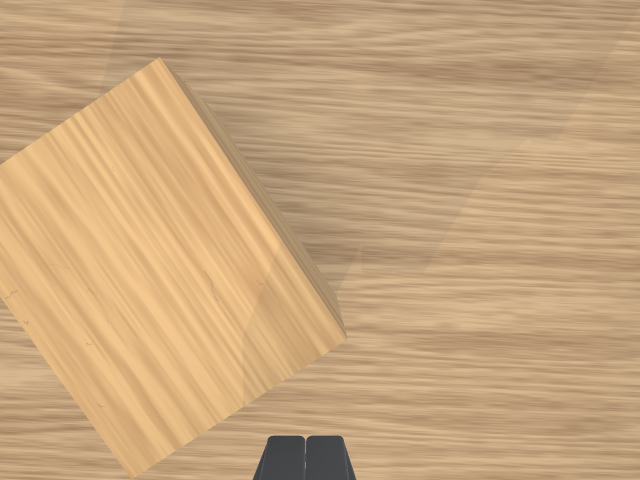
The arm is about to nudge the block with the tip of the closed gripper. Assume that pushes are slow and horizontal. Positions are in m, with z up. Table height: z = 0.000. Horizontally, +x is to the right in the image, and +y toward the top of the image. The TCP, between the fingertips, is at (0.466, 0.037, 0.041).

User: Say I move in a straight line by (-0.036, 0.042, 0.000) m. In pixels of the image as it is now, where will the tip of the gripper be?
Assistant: (153, 307)

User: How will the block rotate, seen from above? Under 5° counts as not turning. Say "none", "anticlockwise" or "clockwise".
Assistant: clockwise
